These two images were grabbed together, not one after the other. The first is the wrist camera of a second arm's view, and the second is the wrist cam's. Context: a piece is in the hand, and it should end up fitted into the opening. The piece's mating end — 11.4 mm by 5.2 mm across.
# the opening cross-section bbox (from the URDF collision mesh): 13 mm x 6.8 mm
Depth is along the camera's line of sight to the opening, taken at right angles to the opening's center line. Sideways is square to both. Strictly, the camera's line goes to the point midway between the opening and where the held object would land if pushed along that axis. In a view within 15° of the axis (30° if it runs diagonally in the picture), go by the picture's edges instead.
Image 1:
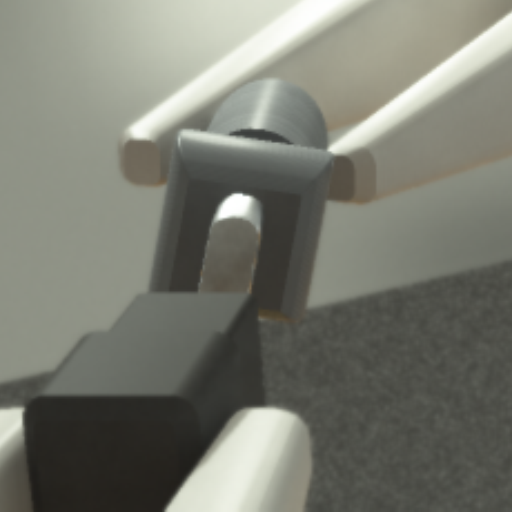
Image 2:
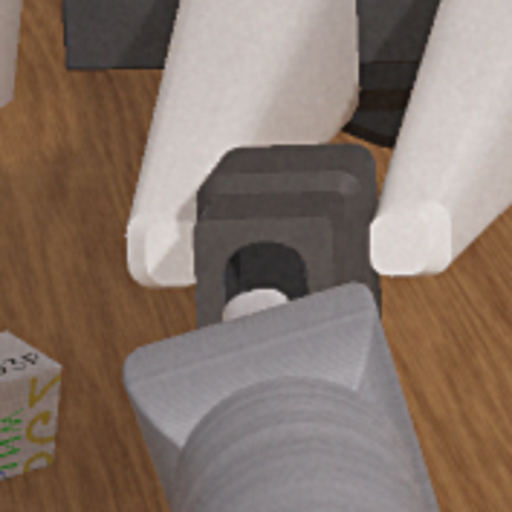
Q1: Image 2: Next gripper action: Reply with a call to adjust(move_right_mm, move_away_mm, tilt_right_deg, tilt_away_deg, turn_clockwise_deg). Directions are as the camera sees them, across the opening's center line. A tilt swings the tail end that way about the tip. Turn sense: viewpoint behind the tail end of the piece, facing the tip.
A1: adjust(-1.5, 3.9, -14, -1, 13)
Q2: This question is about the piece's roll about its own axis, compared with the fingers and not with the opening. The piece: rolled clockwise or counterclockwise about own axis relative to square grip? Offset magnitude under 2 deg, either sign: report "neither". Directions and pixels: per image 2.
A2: Counterclockwise
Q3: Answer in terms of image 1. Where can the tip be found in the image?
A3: (228, 267)
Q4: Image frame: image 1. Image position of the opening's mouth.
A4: (203, 378)
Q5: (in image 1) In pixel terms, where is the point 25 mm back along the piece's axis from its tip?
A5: (247, 207)
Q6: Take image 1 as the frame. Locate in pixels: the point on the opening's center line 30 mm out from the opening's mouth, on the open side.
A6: (285, 250)
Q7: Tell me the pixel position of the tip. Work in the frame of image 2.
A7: (269, 350)
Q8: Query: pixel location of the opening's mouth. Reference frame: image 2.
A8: (266, 314)
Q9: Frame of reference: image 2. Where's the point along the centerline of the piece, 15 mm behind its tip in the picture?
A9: (284, 432)
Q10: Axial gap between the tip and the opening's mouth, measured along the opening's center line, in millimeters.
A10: 19.3 mm
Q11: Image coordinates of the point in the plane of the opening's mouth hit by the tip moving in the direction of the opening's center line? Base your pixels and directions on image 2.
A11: (301, 282)
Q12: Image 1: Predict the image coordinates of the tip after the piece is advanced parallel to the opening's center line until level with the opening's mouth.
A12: (168, 351)
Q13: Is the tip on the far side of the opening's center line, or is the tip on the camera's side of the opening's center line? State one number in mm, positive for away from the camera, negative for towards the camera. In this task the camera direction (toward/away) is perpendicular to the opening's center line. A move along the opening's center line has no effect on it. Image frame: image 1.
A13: -0.6
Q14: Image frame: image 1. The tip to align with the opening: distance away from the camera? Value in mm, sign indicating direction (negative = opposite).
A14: 0.6
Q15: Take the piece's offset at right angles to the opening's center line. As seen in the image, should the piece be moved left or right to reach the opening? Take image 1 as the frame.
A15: Right
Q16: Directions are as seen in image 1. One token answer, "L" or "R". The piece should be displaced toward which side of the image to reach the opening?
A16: R
